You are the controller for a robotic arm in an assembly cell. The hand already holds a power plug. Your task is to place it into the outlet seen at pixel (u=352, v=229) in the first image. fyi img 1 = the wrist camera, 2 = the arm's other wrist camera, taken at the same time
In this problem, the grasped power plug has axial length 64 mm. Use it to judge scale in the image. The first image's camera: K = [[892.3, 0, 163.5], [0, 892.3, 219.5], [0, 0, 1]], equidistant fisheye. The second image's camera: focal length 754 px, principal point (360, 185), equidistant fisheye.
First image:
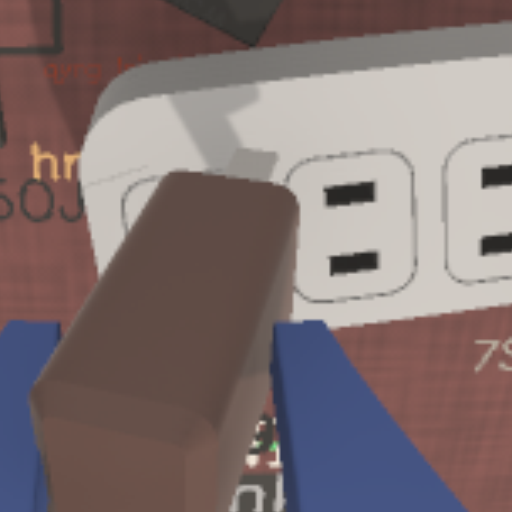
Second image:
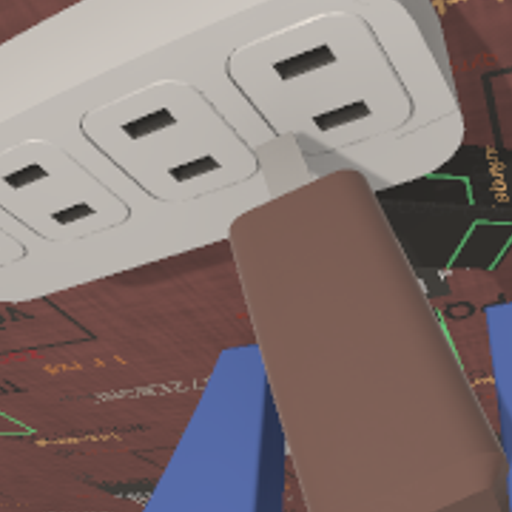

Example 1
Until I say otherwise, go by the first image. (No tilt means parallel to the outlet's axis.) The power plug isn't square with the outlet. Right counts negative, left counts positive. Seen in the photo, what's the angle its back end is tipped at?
18°
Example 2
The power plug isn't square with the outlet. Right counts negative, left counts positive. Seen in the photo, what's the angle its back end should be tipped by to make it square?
-18°
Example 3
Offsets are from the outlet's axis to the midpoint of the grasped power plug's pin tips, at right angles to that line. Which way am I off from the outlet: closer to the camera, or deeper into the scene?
Closer to the camera.
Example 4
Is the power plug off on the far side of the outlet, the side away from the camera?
No
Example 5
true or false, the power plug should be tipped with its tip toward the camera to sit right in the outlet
false
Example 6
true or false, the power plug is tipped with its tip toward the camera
true
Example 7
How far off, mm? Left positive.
13.1 mm
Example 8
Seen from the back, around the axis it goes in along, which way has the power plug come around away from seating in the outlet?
Clockwise
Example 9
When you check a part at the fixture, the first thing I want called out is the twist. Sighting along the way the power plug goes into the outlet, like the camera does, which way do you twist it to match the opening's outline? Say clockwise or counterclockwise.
counterclockwise
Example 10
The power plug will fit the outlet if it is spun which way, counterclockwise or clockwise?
counterclockwise
